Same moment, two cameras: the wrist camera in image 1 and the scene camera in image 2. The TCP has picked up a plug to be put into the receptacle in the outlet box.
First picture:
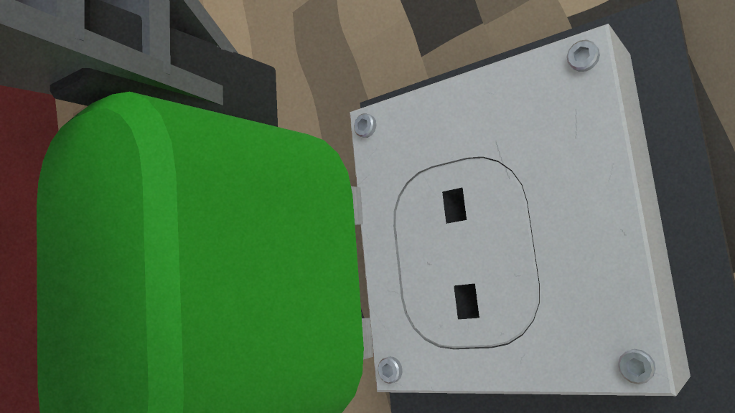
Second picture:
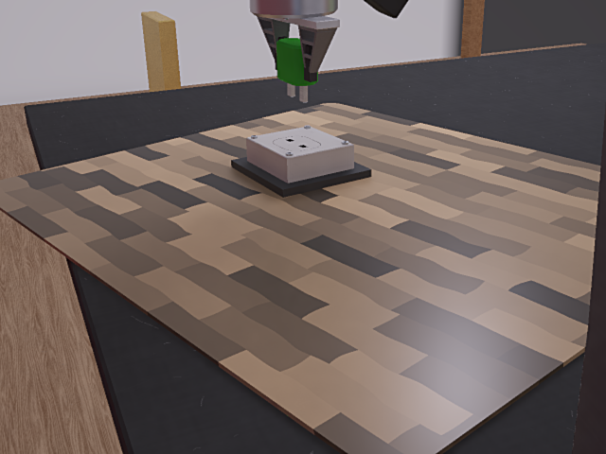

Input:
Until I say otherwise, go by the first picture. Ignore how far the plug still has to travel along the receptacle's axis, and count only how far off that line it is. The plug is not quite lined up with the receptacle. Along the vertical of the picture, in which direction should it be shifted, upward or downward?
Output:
Upward
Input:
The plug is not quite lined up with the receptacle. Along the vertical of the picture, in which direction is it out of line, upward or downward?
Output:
Downward
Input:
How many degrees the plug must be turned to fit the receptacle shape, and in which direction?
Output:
3° counterclockwise
